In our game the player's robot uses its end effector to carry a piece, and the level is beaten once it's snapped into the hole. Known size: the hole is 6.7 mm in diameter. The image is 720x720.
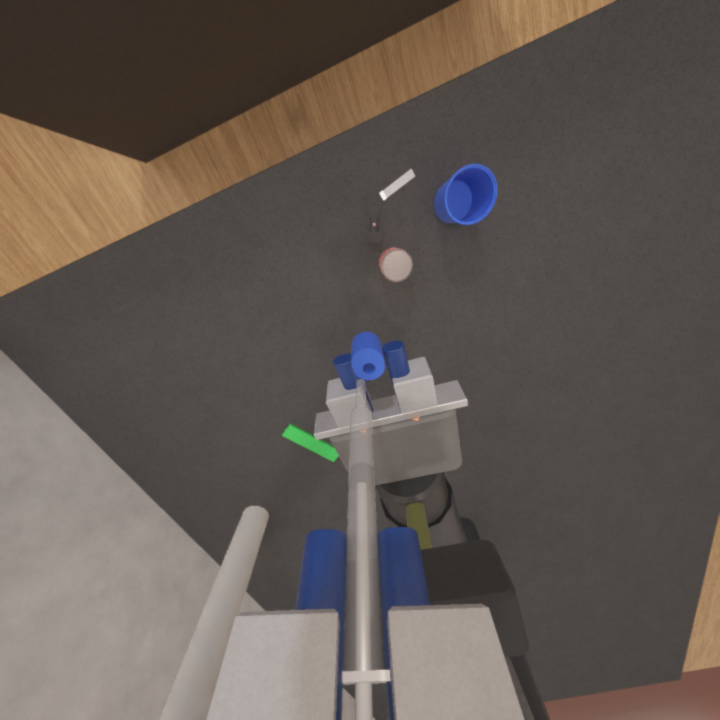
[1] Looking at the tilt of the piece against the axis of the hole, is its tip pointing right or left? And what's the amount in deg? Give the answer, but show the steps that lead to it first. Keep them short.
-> Tip at (360, 382)
50 mm back along its center line: (361, 479)
If it were straight, that would be at (363, 469)
The difference has a component of 2.2 px left
At about 2.89 px/mm, that's 2.2 / 2.89 = 0.8 mm
Its tail end leans asin(0.8 / 50) = 1° that way, so its tip points right
=> right, 1°
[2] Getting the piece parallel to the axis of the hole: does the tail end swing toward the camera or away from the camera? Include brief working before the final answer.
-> If it were straight, the piece would be seen about 36° from end-on
It's seen about 43° from end-on
Its tail end leans 43 - 36 = 7° away from the camera, so its tip points toward the camera
=> toward
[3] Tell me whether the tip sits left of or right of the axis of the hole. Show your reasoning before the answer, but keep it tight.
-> Tip at (360, 382), hole at (369, 368)
Gap along the axis ≈ 9.6 mm
Pushed straight in, it lands at (360, 371)
Its miss has a component of 8.6 px left
Scale that way ≈ 1.91 px/mm
Offset = 8.6 / 1.91 = 4.5 mm
=> left
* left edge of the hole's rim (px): (362, 368)
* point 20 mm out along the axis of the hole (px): (370, 392)
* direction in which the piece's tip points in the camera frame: [-0.02, -0.63, 0.78]
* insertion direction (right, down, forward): [-0.03, -0.53, 0.85]
